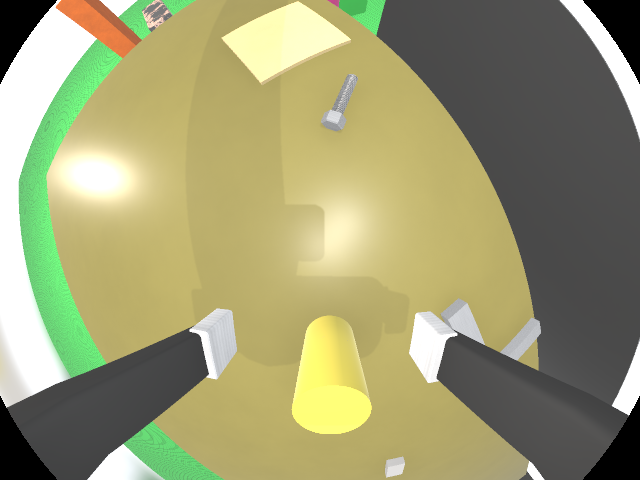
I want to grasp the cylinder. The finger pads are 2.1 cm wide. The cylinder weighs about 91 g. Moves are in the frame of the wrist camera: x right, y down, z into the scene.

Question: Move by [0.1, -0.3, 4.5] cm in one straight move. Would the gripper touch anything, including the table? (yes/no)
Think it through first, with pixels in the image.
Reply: Path of the gripper's tip: [323, 338] to [324, 305]
Height above the table: 6.9 cm to 2.3 cm
Nothing is in the way.
Answer: no

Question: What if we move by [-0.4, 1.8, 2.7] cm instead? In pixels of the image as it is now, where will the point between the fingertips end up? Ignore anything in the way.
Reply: [316, 345]

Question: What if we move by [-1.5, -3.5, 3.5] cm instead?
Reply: [297, 258]

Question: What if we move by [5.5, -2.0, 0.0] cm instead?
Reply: [432, 294]

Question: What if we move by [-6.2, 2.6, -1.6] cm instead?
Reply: [199, 385]
